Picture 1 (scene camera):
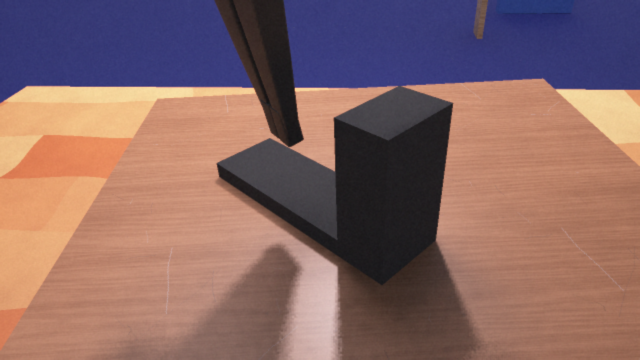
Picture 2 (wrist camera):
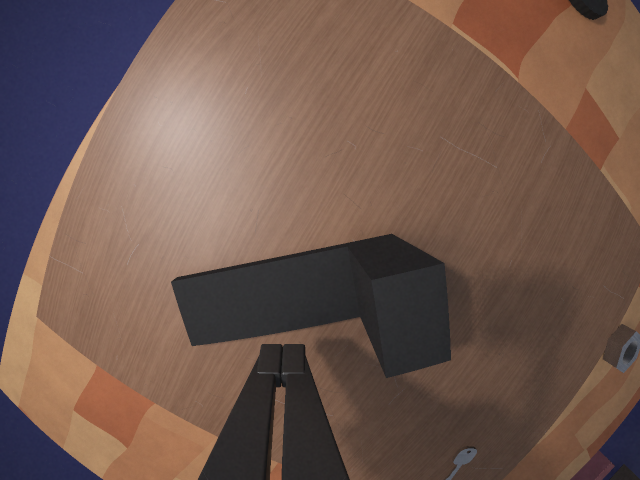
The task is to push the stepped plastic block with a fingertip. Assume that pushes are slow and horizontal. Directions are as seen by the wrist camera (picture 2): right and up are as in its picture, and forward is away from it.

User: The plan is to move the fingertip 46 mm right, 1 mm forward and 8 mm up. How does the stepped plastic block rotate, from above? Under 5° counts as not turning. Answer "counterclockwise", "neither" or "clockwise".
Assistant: counterclockwise

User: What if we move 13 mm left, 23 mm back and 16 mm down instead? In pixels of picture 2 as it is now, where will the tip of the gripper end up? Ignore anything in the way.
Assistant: (246, 403)

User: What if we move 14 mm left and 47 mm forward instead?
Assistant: (268, 324)
